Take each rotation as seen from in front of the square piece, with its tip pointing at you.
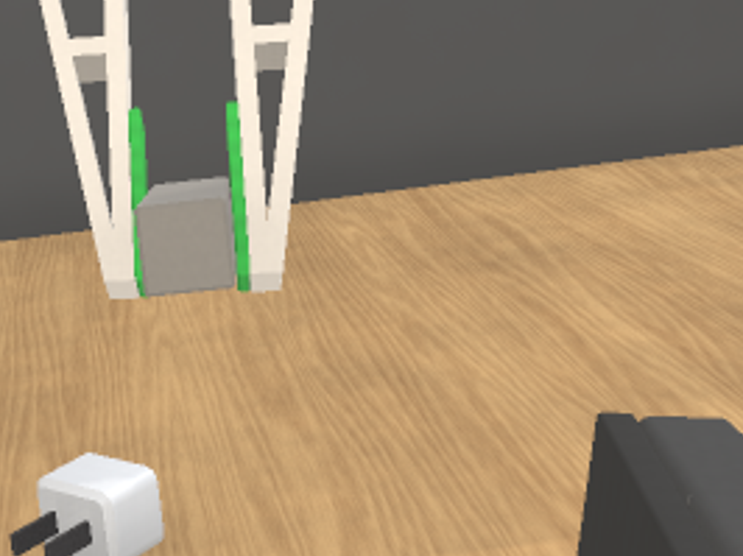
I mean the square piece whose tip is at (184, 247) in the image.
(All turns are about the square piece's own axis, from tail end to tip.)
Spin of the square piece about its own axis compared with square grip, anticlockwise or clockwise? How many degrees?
anticlockwise, 3°
